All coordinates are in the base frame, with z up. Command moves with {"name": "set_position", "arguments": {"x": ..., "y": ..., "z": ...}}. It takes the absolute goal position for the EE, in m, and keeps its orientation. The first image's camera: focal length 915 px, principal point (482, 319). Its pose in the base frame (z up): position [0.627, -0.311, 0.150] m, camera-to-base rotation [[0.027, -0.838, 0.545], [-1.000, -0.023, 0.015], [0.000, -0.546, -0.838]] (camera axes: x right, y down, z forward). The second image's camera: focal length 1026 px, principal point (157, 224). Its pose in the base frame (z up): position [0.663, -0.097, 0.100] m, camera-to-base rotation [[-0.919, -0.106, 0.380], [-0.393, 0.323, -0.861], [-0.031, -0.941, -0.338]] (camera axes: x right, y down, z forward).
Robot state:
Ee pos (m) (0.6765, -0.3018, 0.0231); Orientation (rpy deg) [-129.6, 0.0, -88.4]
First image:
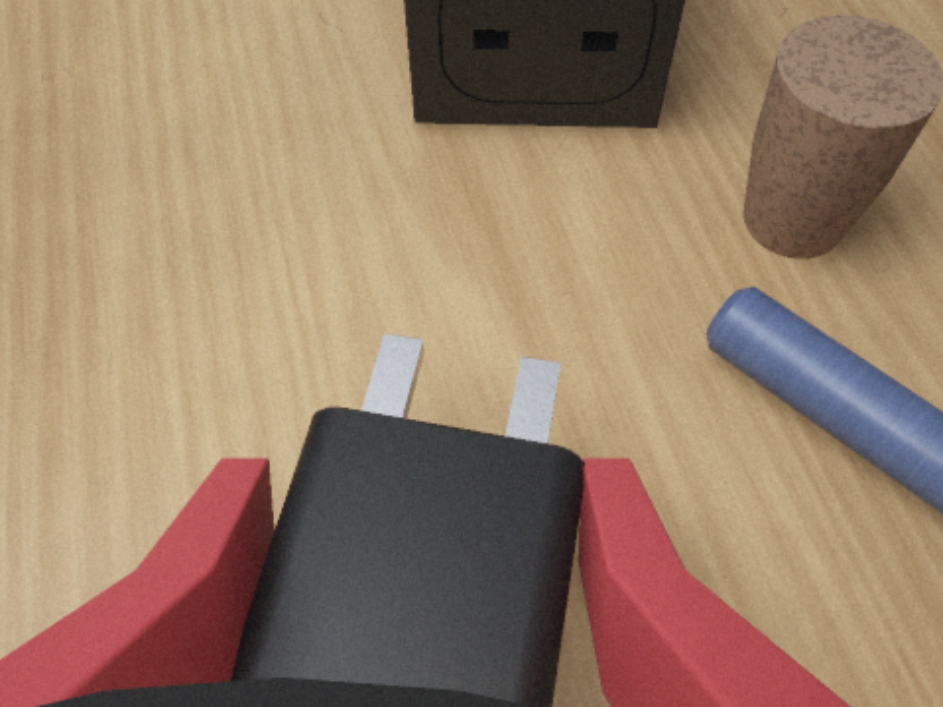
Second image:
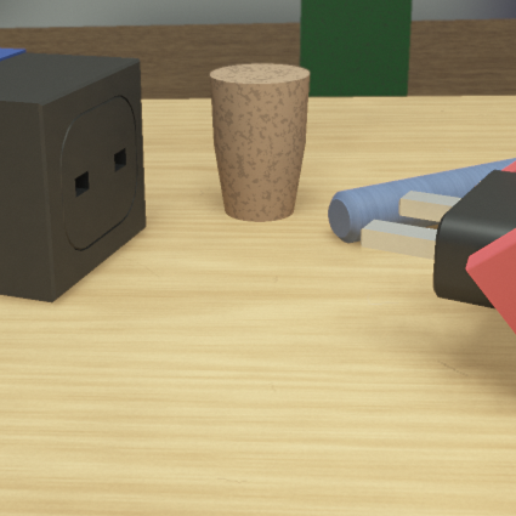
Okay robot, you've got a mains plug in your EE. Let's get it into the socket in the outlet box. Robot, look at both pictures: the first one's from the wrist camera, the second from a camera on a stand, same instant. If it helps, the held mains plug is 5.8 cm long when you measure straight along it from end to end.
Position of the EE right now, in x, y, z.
(0.6765, -0.3018, 0.0231)
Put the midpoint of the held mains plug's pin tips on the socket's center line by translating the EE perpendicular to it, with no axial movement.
{"name": "set_position", "arguments": {"x": 0.6765, "y": -0.3142, "z": 0.0231}}
